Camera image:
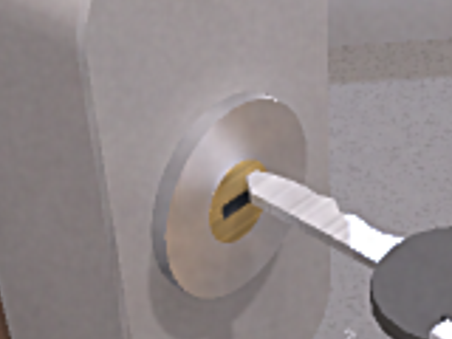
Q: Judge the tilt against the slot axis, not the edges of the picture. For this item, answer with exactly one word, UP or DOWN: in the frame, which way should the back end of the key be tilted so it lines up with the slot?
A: UP

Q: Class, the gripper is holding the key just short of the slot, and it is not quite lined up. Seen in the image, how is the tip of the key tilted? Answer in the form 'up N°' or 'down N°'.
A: up 2°

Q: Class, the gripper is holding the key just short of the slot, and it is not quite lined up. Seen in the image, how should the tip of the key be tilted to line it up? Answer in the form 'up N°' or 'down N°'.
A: down 2°

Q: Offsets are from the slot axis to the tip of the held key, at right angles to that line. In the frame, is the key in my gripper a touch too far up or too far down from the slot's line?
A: up

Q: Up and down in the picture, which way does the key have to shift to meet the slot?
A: Down

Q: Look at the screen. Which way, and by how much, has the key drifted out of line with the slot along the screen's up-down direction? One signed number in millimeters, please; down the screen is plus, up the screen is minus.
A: -3.5 mm
